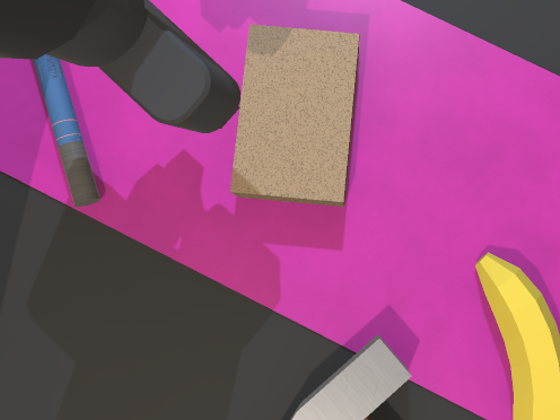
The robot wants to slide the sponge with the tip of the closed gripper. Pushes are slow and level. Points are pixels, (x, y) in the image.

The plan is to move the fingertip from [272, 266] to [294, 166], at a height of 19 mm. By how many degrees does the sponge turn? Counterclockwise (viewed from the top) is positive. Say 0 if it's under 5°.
0
